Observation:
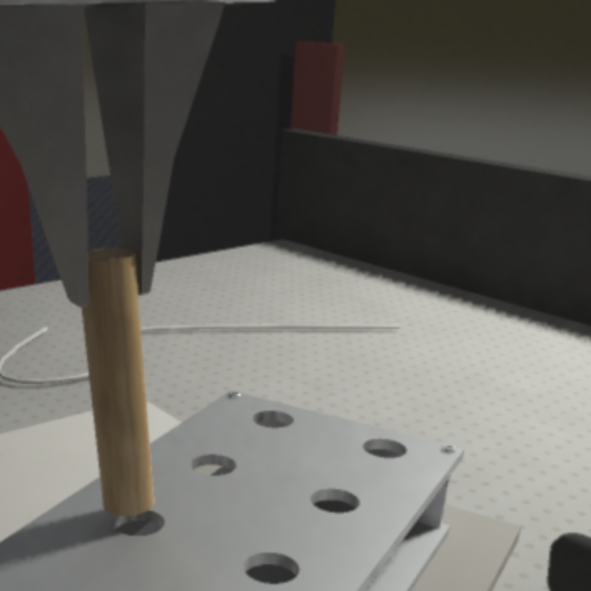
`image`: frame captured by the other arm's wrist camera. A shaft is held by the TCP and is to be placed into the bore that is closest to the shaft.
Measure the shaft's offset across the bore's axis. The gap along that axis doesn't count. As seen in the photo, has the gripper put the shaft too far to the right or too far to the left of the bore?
It has put it too far to the left.

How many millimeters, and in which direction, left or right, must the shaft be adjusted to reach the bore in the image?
3.5 mm, right

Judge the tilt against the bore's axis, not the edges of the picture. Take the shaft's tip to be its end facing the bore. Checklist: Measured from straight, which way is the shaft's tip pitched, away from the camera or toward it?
The tip is pitched 2° toward the camera.

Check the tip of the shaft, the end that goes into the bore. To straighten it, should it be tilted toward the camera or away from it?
Away from it

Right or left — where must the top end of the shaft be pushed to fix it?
It must be pushed to the right.

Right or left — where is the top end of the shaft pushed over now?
It is pushed over to the left.

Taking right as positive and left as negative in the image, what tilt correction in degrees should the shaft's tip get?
-4°

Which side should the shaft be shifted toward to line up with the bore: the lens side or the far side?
the lens side

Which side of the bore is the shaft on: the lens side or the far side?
the far side

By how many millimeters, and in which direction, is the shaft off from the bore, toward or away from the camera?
4.4 mm away from the camera
